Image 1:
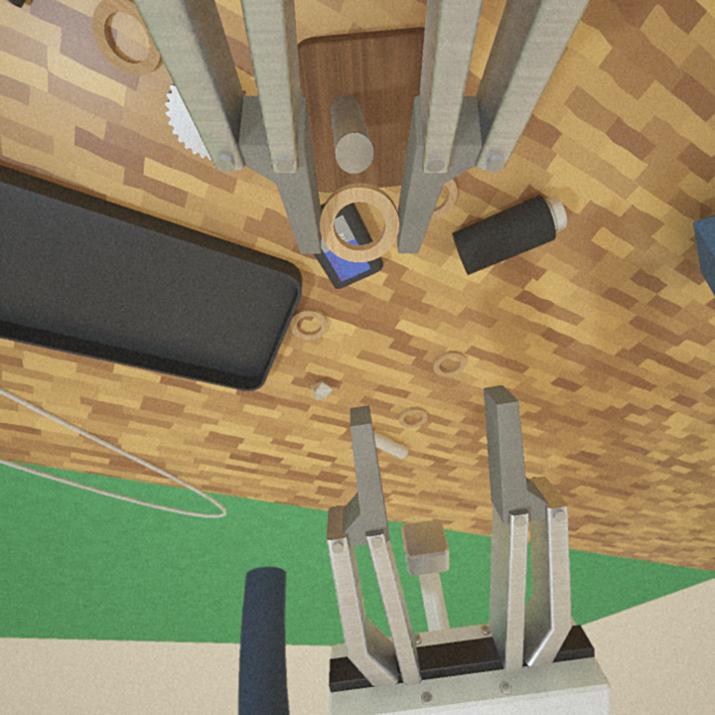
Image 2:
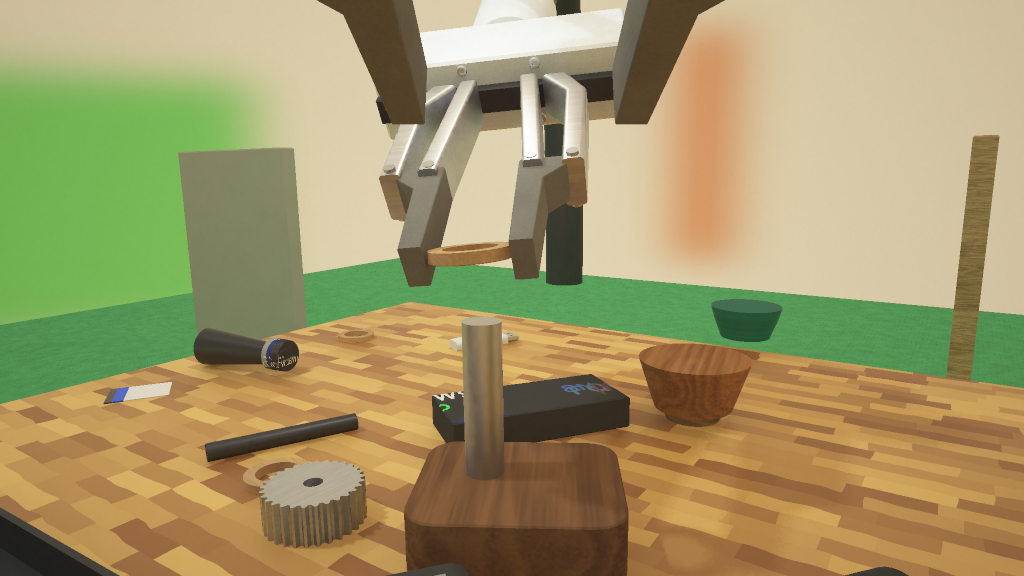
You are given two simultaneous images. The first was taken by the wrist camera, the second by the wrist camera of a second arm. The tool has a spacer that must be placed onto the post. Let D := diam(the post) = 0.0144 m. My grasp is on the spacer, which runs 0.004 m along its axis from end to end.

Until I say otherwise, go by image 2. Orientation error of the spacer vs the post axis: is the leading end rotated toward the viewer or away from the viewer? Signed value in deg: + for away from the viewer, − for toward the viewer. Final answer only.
-1
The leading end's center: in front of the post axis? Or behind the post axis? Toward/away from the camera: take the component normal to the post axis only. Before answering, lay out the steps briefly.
Image 2: leading end at (471, 259), post at (481, 320)
Image 1: leading end at (359, 222), post at (354, 153)
Let g be the gap along the axis, d the offset away from image 2's camera, and s the offset to the right in image 2
s ≈ -2.9 mm
In image 2 it looks 19.9 mm out along the axis: 0.97 g + 0.23 d = 19.9
In image 1 it looks 21.9 mm out along the axis: 0.32 g - 0.95 d + 0.02 s = 21.9
Solving: g = 24.1 mm, d = -15.0 mm
Final answer: In front
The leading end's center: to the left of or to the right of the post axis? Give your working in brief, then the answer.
Leading end at (471, 259), post at (481, 320)
Gap along the axis ≈ 24.0 mm
Pushed straight on, it lands at (473, 331)
Its miss has a component of 8.6 px to the left
Scale that way ≈ 2.91 px/mm
Offset = 8.6 / 2.91 = 3.0 mm
Final answer: Left
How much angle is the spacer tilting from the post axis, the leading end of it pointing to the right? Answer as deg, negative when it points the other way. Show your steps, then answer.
Leading end at (471, 259)
10 mm back along its center line: (468, 229)
If it were straight, that would be at (470, 229)
The difference has a component of 2.3 px to the left
At about 3.1 px/mm, that's 2.3 / 3.1 = 0.7 mm
Its rear end leans asin(0.7 / 10) = 4° that way, so its leading end points to the right
Final answer: 4
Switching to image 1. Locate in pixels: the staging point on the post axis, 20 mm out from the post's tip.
(358, 174)
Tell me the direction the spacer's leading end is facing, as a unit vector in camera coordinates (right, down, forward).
[0.00, -0.69, 0.72]
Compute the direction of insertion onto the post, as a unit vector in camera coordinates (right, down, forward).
[-0.08, -0.70, 0.71]
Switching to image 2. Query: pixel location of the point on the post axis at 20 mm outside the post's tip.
(480, 265)
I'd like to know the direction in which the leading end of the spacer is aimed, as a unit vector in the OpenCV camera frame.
[0.09, 0.98, 0.17]
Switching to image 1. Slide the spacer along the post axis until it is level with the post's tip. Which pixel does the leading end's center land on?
(354, 194)
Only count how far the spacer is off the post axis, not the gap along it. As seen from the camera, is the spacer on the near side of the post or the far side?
far
